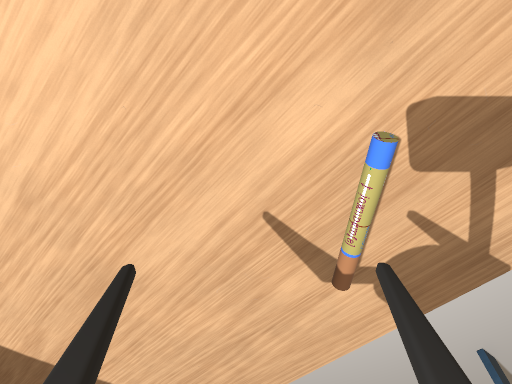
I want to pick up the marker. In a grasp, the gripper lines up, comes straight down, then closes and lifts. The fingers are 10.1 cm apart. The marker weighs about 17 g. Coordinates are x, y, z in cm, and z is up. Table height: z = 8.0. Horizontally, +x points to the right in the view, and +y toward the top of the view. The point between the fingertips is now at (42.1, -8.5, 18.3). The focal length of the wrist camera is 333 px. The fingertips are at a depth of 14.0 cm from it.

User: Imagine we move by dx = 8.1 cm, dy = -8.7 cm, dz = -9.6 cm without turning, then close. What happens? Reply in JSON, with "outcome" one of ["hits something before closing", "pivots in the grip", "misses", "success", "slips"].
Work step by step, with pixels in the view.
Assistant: Open fingertips: (293, 251) and (419, 250)
Their height above the table: 0.8 cm
Way in: clear.
The fingers overlap it by 0.8 cm from their tips.
Width at the pads: 1.5 cm
Once gripped, the pads press on it head-on.
Weight: about 17 g
Center of mass: (359, 222), 3.0 cm horizontally from the middle of where it's gripped
The pads can hold that.
Answer: {"outcome": "success"}

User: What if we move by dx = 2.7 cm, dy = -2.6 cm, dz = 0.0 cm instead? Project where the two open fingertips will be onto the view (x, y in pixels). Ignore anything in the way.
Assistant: (205, 307) and (422, 305)

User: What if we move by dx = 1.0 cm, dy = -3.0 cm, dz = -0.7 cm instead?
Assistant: (173, 299) and (380, 298)

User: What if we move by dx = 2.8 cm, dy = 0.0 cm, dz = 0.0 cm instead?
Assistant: (201, 268) and (442, 267)

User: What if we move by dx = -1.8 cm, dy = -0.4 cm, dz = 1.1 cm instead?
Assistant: (82, 296) and (336, 294)
